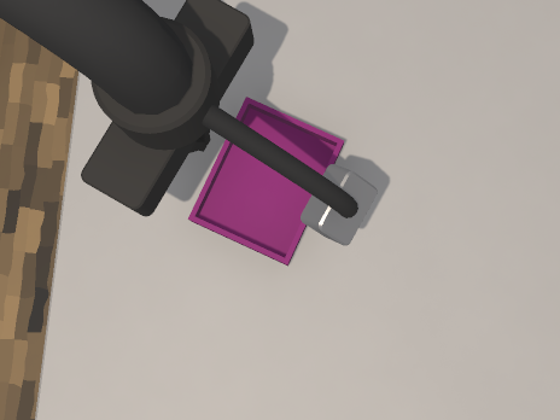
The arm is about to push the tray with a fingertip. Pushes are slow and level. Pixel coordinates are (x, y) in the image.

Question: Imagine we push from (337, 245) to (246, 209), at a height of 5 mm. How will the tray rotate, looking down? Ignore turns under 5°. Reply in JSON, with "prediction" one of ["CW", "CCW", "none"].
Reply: {"prediction": "CW"}
